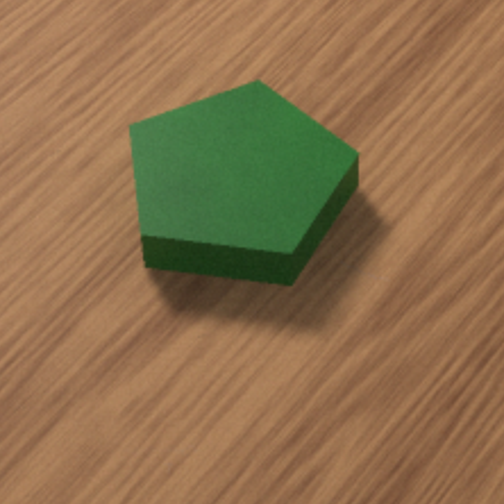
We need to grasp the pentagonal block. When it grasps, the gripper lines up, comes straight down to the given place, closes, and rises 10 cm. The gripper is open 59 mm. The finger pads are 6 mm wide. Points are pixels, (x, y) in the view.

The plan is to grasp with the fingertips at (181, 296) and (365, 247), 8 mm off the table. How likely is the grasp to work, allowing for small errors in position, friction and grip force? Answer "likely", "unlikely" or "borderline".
unlikely
